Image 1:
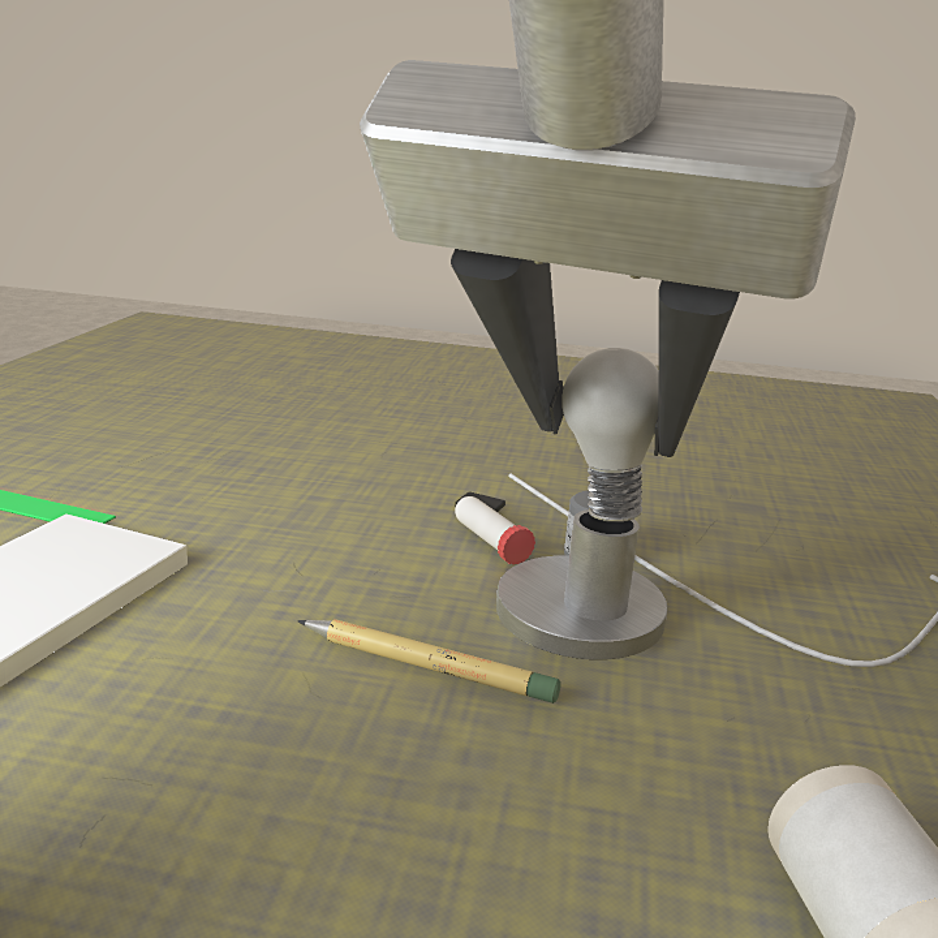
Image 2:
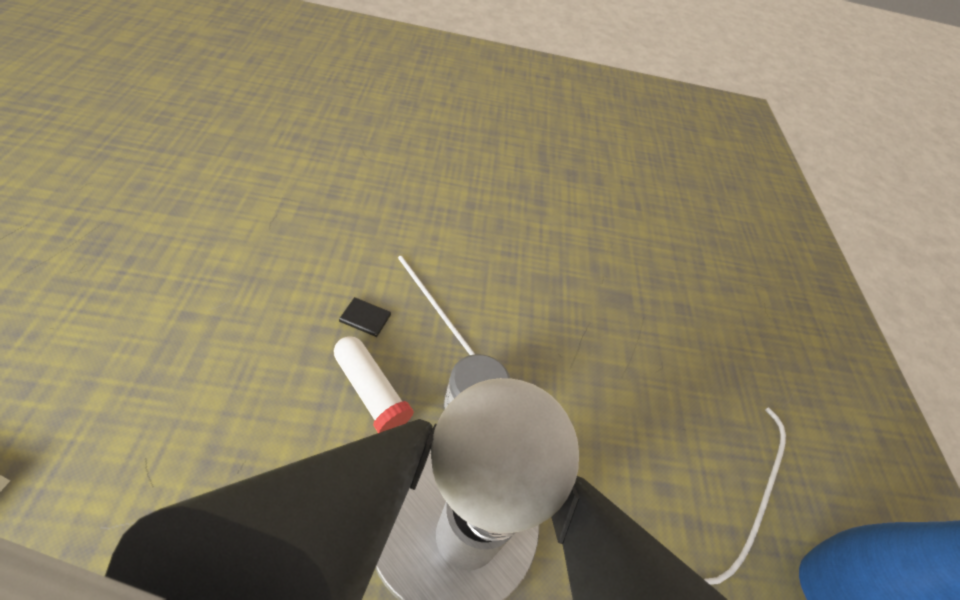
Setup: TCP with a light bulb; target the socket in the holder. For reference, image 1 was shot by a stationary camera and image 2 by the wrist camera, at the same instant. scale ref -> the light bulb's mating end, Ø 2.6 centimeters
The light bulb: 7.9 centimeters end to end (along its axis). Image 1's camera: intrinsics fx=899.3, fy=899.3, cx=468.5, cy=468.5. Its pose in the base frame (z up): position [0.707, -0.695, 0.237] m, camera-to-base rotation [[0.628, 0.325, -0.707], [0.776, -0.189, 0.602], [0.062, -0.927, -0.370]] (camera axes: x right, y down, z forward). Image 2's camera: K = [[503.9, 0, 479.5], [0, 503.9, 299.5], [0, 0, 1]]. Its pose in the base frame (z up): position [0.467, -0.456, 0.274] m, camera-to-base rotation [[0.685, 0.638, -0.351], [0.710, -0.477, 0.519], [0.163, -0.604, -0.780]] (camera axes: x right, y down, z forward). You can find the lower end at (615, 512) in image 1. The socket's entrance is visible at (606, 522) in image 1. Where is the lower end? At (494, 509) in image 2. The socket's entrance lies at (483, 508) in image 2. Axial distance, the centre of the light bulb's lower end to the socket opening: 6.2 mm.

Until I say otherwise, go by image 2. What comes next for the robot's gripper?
Tilt the light bulb's top 7 deg to the right and 3 deg toward the bottom of the picture, pivoting on its lower end. Move the light bulb 3.4 mm to the left and 1.7 mm toward the top of the picture. Then slide it straight in.
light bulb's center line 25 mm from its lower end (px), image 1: (614, 463)
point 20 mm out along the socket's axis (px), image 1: (611, 484)
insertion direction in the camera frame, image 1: [-0.06, 0.93, 0.37]
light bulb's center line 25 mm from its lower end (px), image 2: (498, 486)
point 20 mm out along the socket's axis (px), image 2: (492, 494)
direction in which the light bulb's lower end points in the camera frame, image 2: [-0.04, 0.65, 0.76]
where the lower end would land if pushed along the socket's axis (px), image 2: (491, 513)
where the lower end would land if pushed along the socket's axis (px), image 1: (613, 524)
